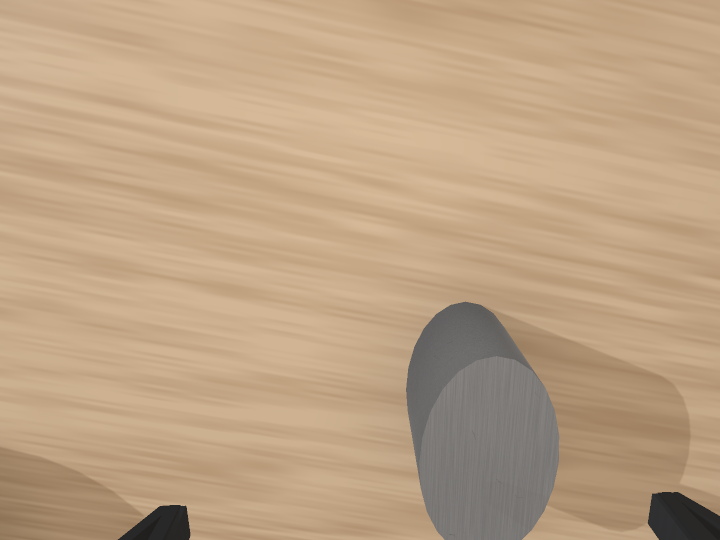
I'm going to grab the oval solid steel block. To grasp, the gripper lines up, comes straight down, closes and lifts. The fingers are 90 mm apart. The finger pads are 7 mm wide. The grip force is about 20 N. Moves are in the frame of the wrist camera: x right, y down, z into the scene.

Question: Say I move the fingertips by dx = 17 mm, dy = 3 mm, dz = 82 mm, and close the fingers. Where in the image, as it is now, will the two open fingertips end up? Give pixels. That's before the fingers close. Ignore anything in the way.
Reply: (313, 419) and (572, 412)

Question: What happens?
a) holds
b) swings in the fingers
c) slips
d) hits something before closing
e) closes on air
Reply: a

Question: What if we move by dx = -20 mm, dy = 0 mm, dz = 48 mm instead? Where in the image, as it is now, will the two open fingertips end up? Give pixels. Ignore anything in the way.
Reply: (171, 442) and (487, 433)

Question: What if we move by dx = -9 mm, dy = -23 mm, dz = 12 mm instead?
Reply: (163, 390) and (576, 379)
